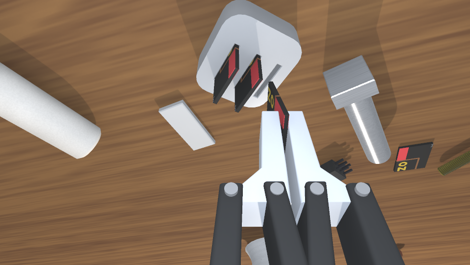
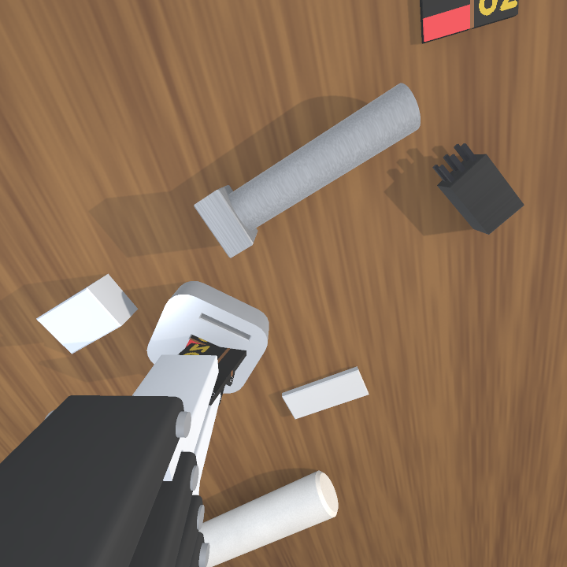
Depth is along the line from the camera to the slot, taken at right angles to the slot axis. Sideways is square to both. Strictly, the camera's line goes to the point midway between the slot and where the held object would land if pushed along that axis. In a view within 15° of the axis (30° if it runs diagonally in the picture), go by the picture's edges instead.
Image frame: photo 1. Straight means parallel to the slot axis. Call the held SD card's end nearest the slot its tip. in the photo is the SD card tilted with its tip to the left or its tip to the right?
left
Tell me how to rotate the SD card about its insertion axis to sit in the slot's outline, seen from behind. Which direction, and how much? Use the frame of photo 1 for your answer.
Clockwise, 28 degrees
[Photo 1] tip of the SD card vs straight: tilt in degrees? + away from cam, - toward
+12°
